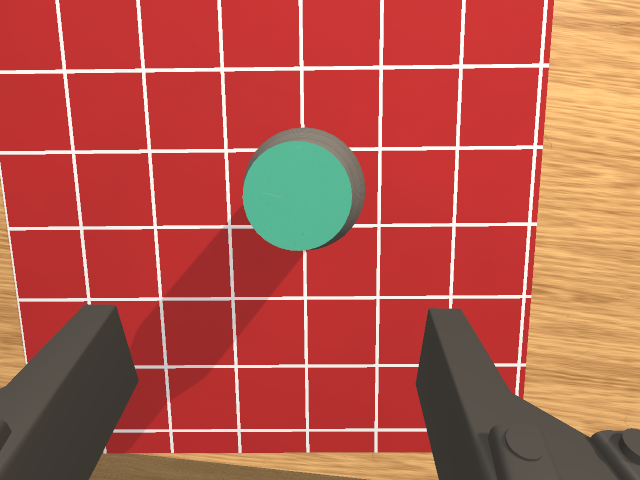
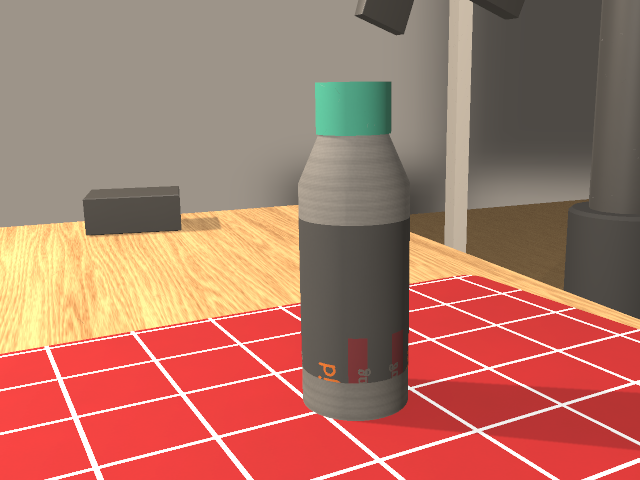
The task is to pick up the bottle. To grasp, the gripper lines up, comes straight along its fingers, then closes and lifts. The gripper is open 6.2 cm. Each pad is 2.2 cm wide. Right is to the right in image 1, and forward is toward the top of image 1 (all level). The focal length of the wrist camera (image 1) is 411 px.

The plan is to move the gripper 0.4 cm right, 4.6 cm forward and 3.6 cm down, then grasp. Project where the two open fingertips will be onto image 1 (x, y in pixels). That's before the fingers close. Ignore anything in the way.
[188, 136] and [410, 138]

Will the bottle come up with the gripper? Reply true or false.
true

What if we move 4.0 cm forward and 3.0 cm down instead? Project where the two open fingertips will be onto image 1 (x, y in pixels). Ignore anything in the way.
[169, 157] and [401, 159]

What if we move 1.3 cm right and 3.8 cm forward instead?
[177, 162] and [494, 165]

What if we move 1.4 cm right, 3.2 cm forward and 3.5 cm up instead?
[87, 213] and [631, 218]

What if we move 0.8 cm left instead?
[89, 345] and [381, 349]

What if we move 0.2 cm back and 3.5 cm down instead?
[185, 301] and [394, 303]

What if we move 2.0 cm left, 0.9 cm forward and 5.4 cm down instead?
[140, 253] and [324, 255]

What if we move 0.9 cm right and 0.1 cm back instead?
[169, 352] and [462, 355]
